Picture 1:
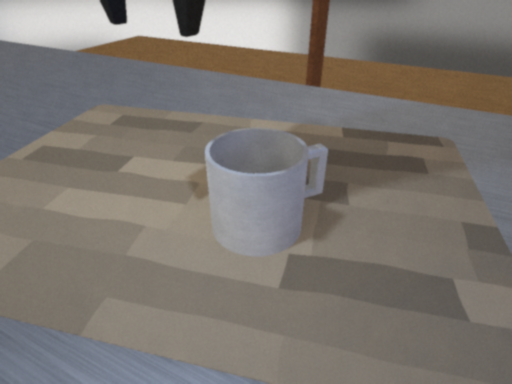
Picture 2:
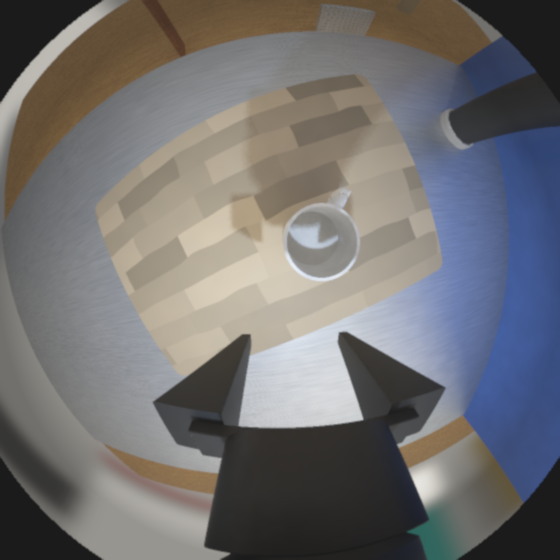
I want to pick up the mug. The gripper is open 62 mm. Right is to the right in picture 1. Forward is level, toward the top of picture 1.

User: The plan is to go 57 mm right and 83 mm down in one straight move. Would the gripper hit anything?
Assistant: No
